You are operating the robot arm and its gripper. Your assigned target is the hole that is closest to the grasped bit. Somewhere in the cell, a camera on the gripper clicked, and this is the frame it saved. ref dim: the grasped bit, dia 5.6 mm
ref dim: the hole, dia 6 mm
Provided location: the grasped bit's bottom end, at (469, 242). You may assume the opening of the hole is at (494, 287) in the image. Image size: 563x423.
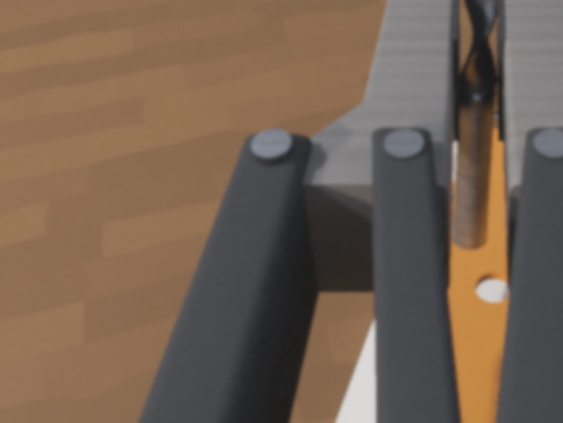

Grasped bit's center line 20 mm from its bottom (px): (475, 132)
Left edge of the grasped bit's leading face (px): (455, 241)

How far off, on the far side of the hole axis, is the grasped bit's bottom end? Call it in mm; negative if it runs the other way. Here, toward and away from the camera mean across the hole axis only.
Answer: 2

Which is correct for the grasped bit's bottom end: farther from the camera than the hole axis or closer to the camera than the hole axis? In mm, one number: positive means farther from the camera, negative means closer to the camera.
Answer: 2
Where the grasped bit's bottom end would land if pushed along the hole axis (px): (469, 278)

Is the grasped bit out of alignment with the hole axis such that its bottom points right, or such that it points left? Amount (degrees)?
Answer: 2.6 degrees left

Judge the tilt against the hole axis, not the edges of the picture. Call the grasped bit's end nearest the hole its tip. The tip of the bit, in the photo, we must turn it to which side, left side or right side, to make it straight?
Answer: right

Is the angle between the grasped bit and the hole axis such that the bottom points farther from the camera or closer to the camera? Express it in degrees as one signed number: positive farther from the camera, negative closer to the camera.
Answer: -13.3
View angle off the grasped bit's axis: 54.5 degrees
